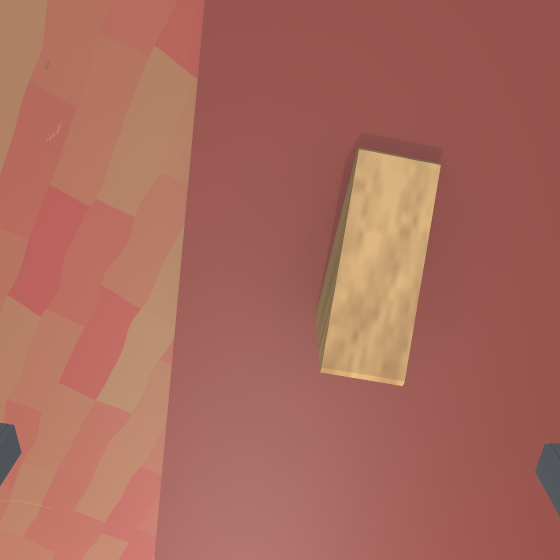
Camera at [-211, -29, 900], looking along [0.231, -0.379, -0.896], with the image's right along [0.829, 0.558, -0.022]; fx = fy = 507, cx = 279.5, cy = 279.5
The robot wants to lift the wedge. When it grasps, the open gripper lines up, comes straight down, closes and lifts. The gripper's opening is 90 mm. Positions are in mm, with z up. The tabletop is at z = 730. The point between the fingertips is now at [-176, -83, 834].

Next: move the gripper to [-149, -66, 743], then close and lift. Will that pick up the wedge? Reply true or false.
true

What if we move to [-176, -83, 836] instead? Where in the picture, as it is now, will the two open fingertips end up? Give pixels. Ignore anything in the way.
[13, 445] and [543, 464]
